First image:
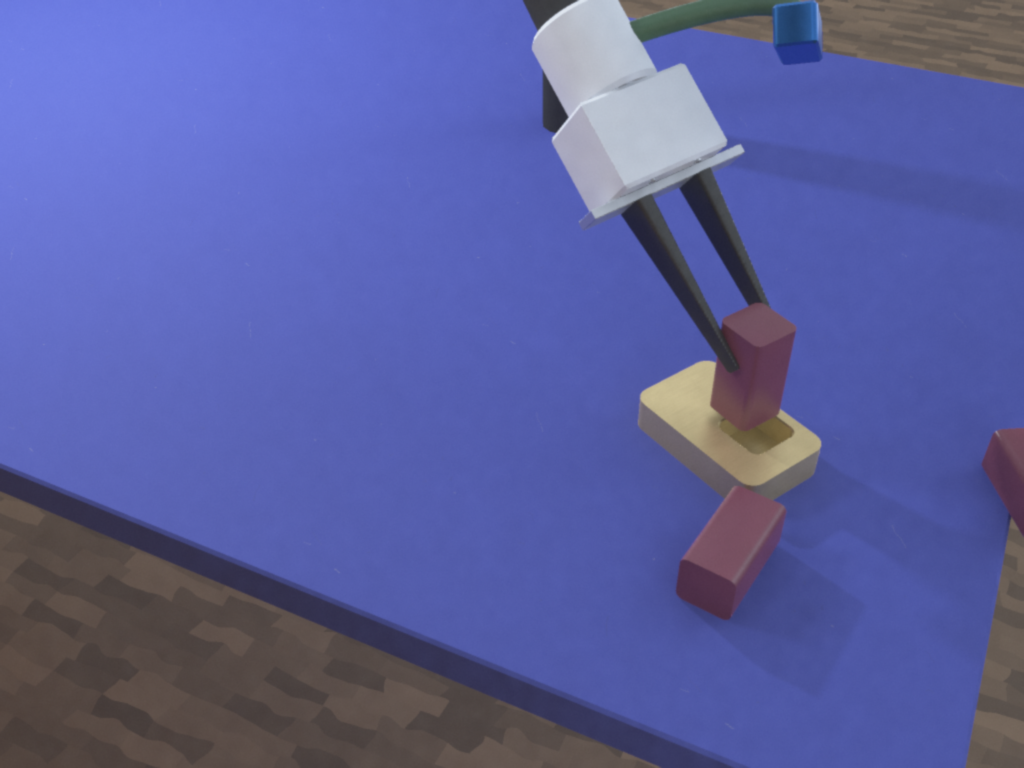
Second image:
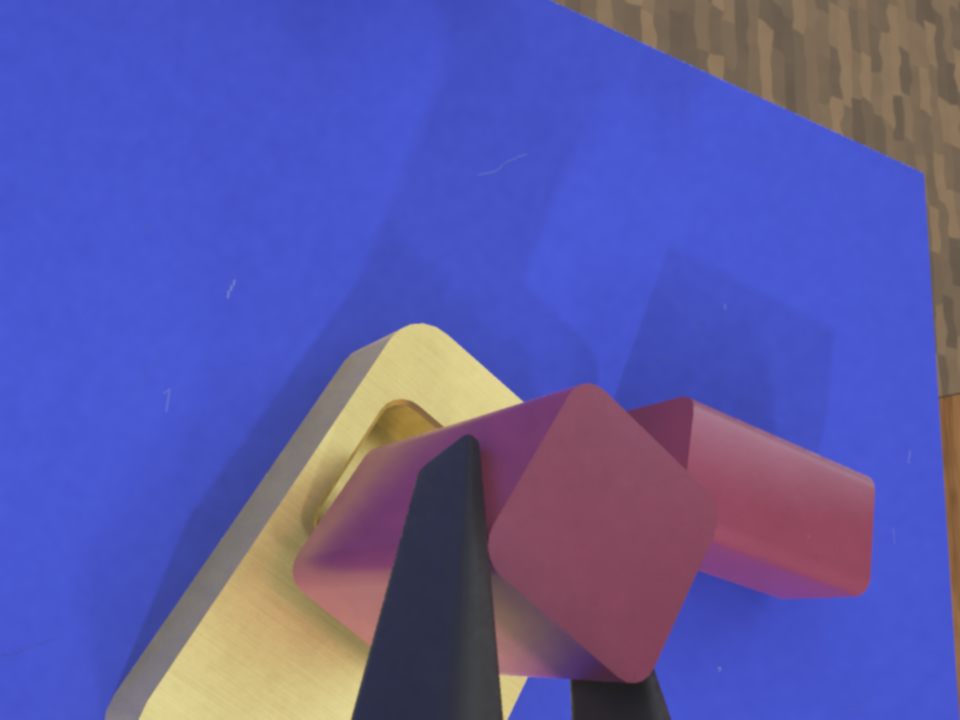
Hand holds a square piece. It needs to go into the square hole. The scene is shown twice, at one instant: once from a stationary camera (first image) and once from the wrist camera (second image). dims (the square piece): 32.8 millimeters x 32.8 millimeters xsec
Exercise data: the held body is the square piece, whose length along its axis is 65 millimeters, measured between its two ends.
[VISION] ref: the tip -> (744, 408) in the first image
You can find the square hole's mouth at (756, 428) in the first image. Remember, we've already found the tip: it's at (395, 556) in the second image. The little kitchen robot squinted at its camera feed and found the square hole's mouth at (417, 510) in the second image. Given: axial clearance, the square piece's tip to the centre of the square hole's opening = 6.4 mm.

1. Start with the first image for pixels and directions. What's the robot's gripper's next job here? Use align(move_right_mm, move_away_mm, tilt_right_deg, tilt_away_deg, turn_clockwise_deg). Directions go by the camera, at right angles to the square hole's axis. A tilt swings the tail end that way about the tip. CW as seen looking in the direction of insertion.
align(9.1, -9.4, 0, 0, -2)
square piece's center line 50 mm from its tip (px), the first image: (755, 344)
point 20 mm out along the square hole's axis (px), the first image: (760, 403)
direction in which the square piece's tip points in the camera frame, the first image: [0.01, 0.76, 0.65]
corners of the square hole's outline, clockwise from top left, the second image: (397, 392), (514, 492), (439, 631), (308, 530)
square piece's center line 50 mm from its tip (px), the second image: (548, 537)
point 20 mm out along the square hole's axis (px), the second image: (470, 500)
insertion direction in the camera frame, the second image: [-0.54, 0.21, 0.82]
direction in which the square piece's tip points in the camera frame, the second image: [-0.54, 0.21, 0.82]
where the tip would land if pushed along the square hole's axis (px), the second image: (379, 558)
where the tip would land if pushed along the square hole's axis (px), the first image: (743, 415)

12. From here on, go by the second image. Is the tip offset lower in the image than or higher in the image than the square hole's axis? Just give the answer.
lower
